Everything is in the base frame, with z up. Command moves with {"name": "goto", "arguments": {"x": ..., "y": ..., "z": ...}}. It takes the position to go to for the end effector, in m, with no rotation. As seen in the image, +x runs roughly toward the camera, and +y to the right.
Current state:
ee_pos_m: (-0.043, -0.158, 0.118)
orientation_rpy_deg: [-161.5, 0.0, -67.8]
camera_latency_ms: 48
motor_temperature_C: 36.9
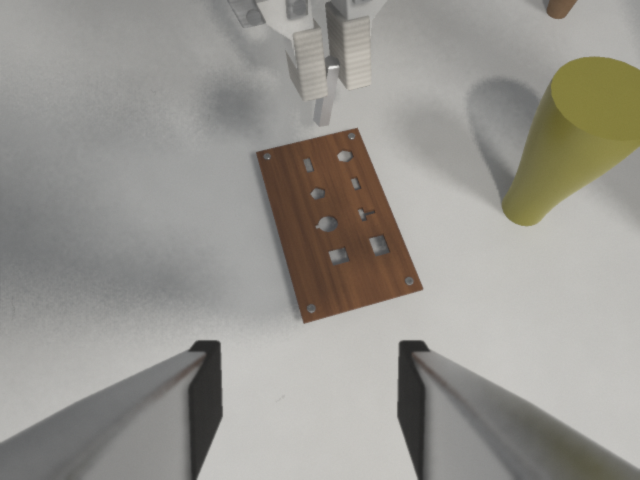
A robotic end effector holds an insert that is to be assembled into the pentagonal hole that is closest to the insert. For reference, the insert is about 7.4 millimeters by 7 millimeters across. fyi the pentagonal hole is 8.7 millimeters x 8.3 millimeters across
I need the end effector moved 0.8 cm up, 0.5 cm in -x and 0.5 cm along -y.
{"name": "goto", "arguments": {"x": -0.048, "y": -0.163, "z": 0.126}}
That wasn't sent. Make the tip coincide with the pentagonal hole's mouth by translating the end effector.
{"name": "goto", "arguments": {"x": -0.039, "y": -0.160, "z": 0.065}}
